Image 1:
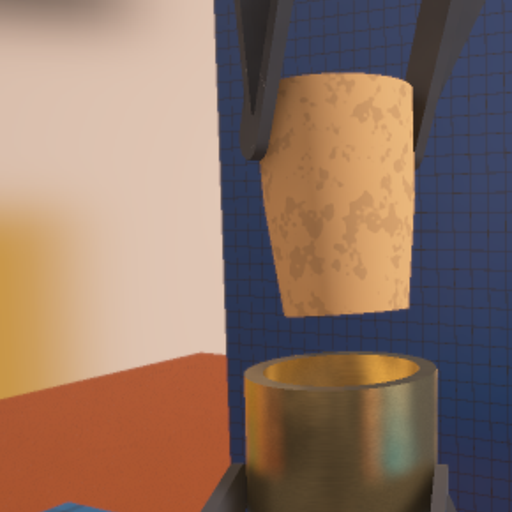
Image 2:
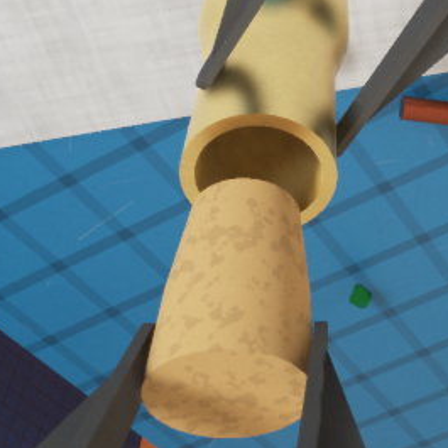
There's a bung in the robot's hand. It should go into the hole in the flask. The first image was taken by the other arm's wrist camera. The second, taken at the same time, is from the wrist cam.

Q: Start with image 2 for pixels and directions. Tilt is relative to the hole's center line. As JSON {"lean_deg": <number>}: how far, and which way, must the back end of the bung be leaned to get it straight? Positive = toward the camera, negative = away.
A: {"lean_deg": 6}
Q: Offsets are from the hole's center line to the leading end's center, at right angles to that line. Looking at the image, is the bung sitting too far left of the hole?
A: Yes
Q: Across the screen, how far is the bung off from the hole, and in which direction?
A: 1.8 mm to the left
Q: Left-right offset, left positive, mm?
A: 1.8 mm
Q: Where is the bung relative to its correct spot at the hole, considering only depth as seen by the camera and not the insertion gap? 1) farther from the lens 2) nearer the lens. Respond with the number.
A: 1
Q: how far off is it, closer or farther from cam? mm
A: farther, 2.3 mm
